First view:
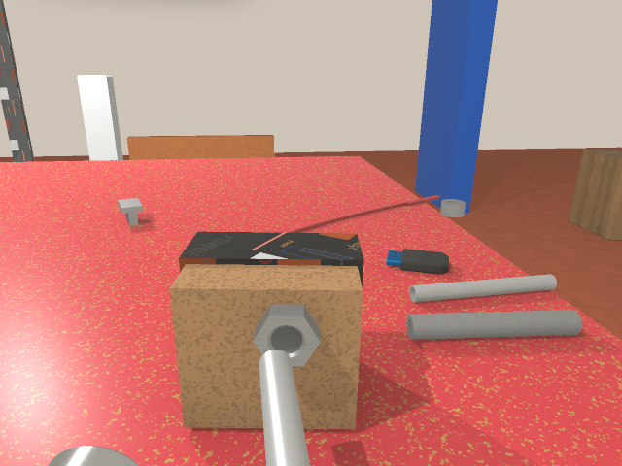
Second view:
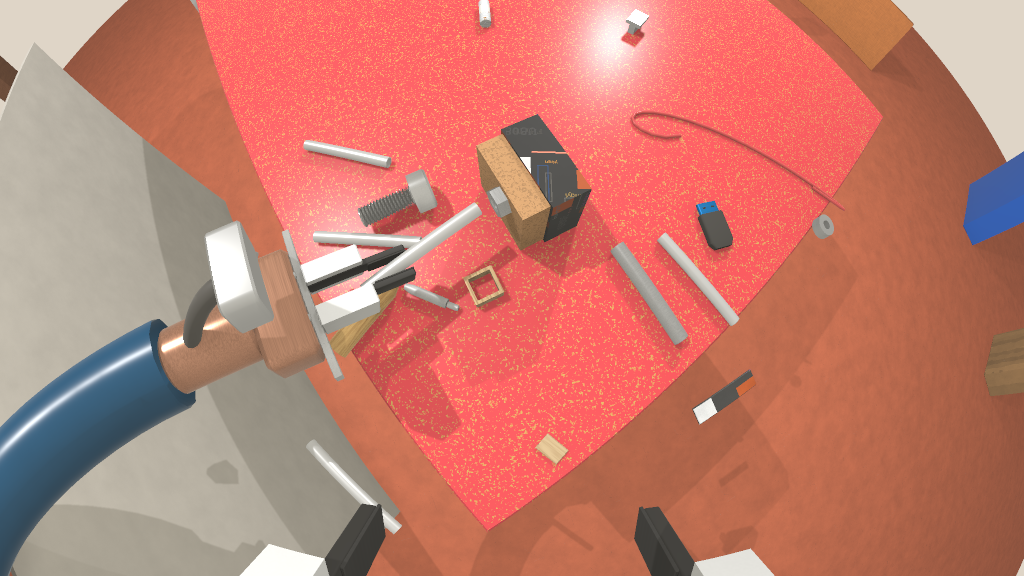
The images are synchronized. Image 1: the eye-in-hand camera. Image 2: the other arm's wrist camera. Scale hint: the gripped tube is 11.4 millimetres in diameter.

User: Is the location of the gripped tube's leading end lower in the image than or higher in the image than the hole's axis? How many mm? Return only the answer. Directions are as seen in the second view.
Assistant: 2.8 mm higher
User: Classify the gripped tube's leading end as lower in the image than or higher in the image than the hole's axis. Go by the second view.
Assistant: higher
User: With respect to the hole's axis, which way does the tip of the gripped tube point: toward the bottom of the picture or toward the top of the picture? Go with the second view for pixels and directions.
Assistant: up
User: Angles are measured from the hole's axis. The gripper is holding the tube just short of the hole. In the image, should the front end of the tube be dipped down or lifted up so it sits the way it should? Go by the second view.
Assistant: down
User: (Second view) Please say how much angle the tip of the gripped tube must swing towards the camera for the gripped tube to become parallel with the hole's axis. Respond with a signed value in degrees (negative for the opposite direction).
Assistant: 4
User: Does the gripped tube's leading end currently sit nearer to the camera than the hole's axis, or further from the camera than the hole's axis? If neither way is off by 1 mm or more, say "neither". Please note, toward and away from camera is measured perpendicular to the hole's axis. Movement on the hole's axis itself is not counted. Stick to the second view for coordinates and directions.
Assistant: further
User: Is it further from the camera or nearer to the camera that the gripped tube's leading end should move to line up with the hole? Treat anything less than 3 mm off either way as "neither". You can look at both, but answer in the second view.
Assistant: neither
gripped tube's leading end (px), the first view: [274, 363]
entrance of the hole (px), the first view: [286, 341]
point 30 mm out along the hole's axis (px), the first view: [281, 394]
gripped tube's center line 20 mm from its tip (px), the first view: [279, 400]
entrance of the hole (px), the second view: [493, 204]
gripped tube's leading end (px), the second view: [477, 208]
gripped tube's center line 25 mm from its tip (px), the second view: [451, 226]
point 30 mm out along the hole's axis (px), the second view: [459, 221]
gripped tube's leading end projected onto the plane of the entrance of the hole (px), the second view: [491, 201]
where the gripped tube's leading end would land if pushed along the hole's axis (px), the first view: [277, 343]
